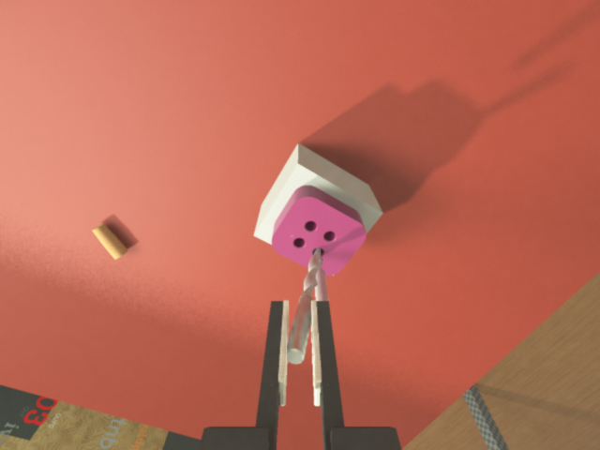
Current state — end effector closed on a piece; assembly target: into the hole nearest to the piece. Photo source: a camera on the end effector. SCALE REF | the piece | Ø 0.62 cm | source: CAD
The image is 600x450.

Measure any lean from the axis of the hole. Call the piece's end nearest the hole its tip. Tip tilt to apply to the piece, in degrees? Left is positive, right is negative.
+8°
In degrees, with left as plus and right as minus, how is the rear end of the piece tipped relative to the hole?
+8°
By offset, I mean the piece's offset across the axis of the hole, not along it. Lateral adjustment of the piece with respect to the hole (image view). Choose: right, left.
Left
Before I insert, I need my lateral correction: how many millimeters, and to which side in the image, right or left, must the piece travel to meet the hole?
2 mm, left
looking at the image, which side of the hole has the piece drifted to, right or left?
right
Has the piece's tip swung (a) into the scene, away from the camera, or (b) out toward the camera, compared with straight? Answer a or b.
a
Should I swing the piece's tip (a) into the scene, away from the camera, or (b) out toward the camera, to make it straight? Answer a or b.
b
